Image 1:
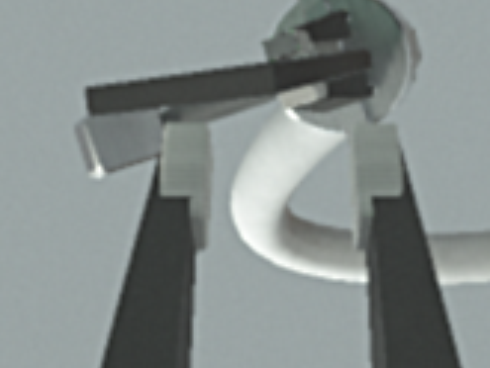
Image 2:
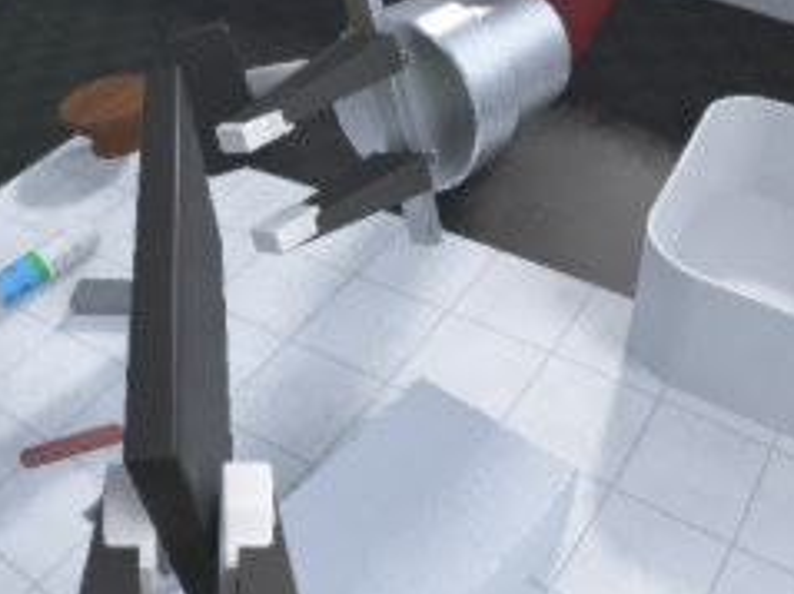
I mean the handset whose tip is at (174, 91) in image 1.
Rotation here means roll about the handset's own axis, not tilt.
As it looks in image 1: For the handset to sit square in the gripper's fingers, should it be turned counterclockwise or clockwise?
counterclockwise
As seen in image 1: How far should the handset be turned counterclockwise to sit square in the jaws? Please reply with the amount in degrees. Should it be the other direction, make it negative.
11.6
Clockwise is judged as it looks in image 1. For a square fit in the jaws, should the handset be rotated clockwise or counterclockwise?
counterclockwise
